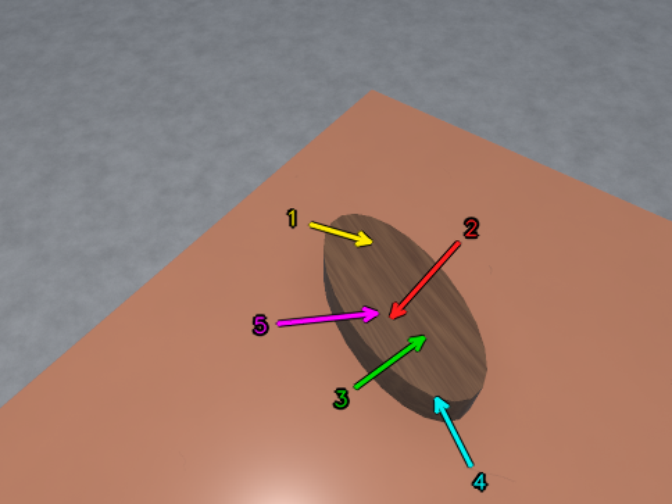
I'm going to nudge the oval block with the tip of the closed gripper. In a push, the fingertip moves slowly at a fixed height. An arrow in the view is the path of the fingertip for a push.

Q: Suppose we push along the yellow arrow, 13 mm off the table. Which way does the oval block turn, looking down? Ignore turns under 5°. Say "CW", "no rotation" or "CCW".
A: CW
